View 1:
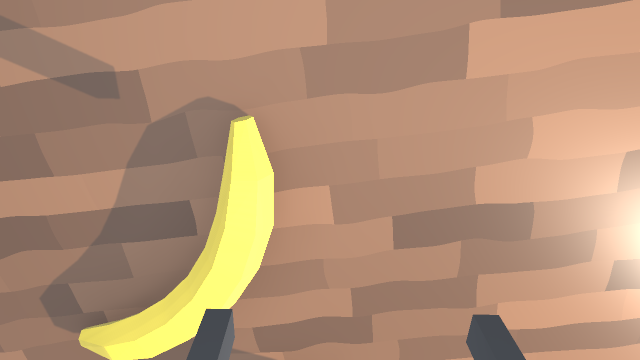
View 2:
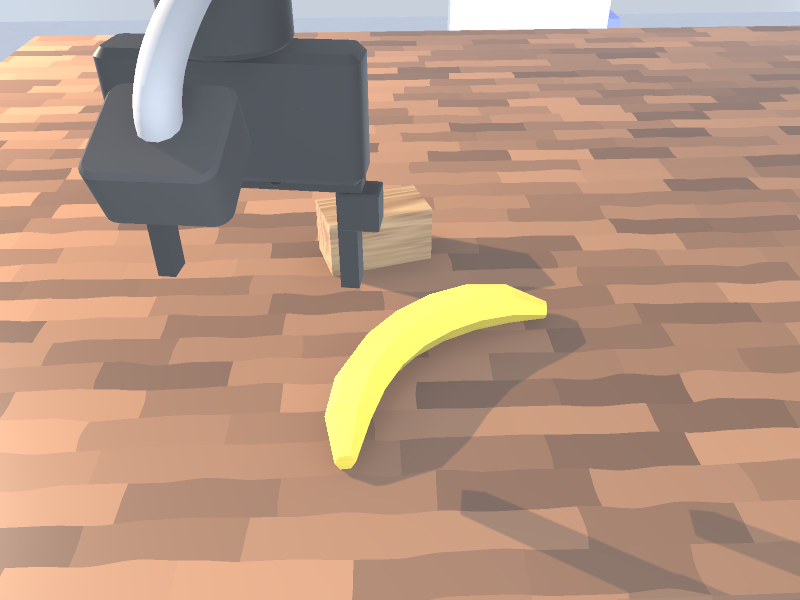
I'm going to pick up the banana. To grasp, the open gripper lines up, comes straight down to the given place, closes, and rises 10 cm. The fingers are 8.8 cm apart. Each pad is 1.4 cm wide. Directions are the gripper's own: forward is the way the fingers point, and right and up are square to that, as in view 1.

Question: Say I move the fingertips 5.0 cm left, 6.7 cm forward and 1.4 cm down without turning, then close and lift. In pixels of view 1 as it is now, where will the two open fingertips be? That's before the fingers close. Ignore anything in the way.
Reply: (170, 247) and (330, 251)

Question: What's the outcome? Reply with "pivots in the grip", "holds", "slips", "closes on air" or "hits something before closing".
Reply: holds
